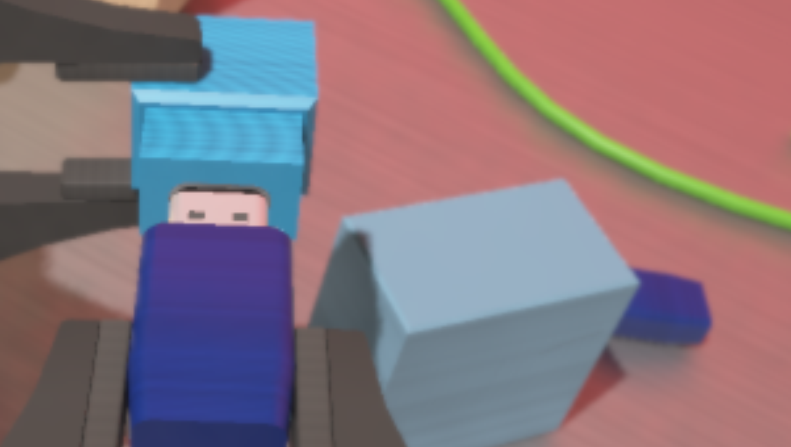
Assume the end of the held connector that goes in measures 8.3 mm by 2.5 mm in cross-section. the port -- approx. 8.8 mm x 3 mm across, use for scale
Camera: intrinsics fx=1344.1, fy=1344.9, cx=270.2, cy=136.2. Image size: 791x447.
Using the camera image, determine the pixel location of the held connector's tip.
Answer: (219, 202)

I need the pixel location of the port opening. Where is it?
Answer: (219, 200)

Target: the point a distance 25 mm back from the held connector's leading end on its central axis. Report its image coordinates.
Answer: (209, 427)

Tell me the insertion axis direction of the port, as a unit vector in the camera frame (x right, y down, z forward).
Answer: [0.00, -0.59, 0.80]

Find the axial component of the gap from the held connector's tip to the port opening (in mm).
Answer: 10 mm

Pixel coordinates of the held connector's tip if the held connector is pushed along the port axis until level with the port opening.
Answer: (222, 130)

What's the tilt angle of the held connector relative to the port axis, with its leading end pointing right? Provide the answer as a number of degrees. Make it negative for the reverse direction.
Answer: -0.1

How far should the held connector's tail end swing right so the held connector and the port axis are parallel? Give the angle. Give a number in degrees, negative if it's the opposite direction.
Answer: -0.1

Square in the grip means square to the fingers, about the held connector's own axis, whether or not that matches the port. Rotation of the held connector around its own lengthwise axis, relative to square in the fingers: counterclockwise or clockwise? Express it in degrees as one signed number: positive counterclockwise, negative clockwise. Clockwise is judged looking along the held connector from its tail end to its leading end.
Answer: 0.0

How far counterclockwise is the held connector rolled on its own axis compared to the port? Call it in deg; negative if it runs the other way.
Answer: 0.0

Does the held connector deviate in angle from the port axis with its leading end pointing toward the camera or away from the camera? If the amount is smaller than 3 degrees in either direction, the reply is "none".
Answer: none

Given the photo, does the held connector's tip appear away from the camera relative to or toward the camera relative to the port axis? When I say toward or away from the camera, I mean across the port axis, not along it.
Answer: Toward

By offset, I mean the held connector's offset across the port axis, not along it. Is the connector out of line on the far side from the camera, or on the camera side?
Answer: On the camera side, 8 mm.
